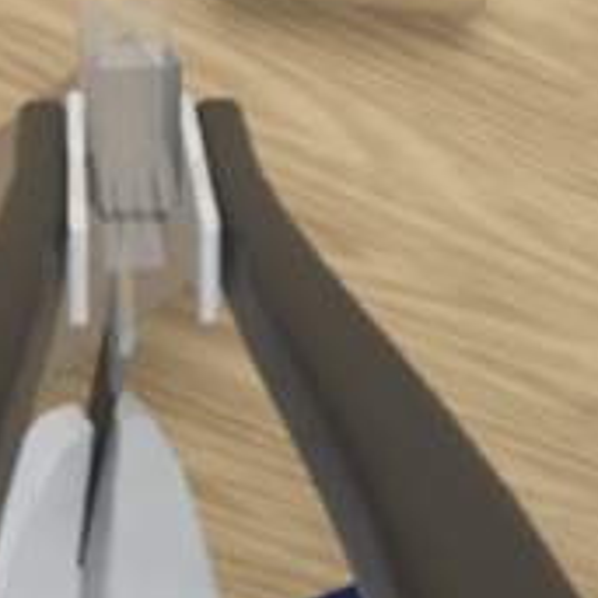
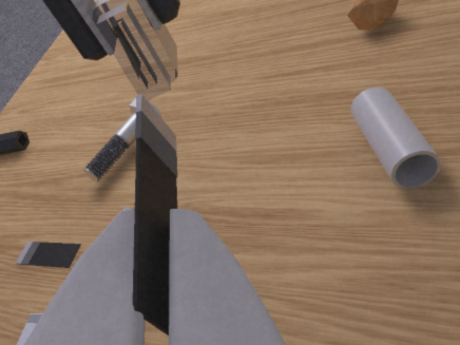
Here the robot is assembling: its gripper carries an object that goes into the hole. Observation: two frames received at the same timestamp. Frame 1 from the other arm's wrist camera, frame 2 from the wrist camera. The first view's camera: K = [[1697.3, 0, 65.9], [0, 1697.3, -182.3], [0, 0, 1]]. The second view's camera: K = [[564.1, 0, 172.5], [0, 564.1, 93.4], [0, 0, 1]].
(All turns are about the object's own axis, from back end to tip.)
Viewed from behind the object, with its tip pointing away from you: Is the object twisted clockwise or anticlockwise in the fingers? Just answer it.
Anticlockwise
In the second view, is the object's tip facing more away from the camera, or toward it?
Away
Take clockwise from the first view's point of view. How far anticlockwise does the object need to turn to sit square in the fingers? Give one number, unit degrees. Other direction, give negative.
+27.2
